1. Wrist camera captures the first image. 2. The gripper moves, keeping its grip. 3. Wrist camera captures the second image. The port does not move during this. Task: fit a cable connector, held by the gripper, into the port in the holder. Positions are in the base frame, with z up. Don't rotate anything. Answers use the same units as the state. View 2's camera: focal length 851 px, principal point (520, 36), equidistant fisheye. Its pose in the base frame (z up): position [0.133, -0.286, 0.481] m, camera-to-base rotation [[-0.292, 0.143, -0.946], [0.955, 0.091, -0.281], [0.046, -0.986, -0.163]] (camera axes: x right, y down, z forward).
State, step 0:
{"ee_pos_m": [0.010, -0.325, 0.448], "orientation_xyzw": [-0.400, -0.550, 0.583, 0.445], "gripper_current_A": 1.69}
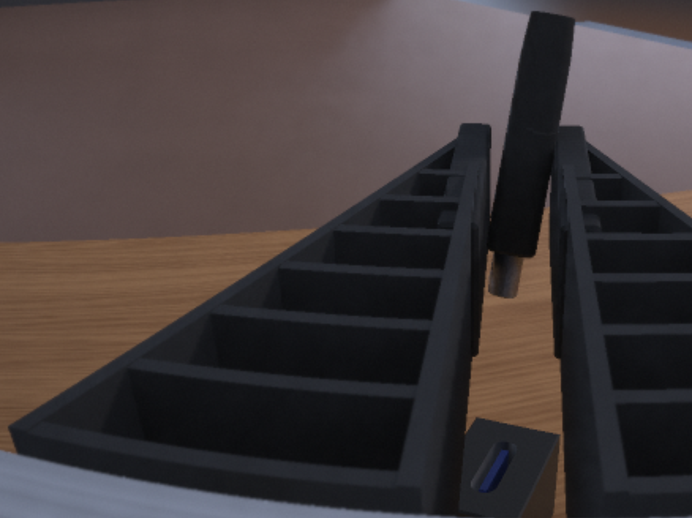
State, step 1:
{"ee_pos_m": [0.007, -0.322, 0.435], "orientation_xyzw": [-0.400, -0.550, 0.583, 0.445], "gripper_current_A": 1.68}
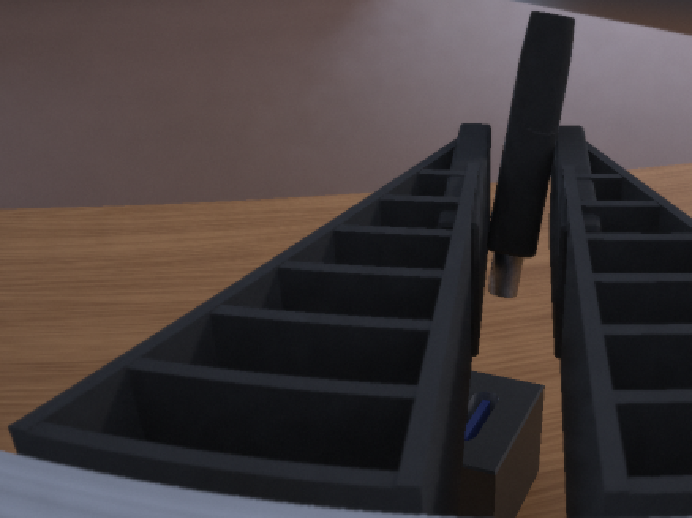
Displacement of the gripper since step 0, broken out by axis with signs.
[-0.003, 0.003, -0.013]
